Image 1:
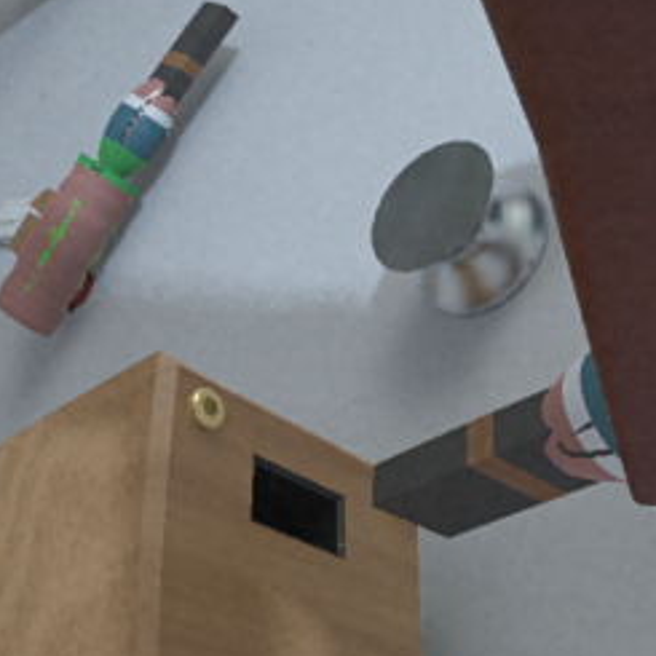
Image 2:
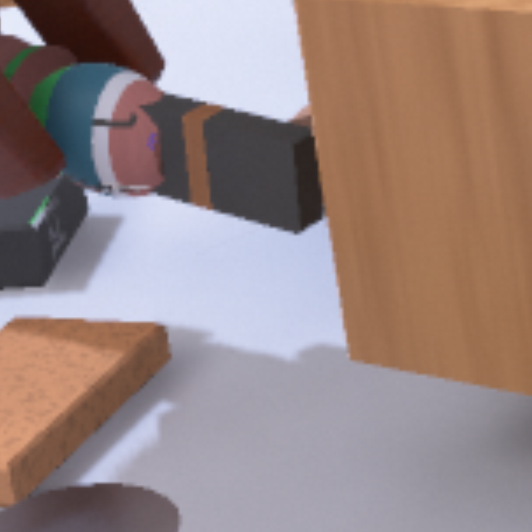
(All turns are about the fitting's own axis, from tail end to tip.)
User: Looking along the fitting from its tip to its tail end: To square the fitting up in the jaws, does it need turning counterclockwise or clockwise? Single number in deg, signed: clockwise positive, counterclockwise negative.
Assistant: -14

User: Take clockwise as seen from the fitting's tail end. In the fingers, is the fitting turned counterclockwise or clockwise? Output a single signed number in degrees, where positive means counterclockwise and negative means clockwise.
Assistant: 14

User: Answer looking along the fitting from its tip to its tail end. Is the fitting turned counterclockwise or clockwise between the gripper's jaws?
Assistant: clockwise
